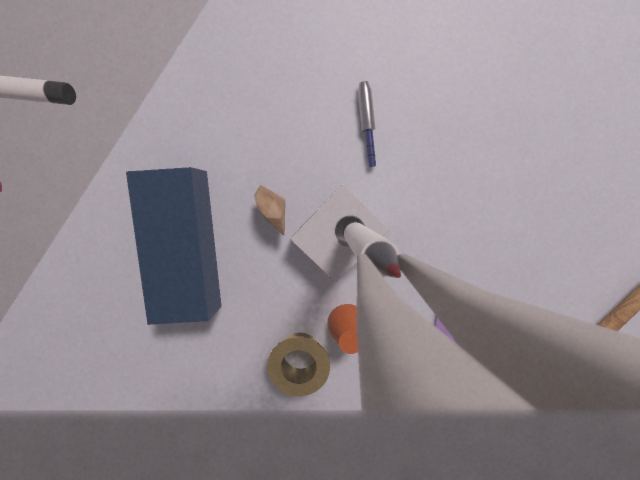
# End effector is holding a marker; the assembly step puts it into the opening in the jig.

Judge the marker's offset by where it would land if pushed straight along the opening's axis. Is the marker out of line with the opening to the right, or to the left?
right
